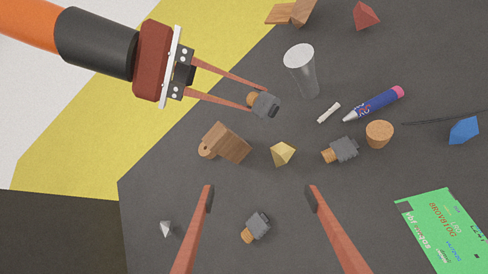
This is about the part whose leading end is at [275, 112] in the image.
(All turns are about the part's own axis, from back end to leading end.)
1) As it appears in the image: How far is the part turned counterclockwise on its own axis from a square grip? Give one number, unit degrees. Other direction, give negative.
-11
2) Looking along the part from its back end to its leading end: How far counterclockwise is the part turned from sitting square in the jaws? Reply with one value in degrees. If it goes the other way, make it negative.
11
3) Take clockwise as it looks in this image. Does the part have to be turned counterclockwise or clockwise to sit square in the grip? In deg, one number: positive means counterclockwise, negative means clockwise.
11
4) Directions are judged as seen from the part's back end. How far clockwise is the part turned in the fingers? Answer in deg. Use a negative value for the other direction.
-11
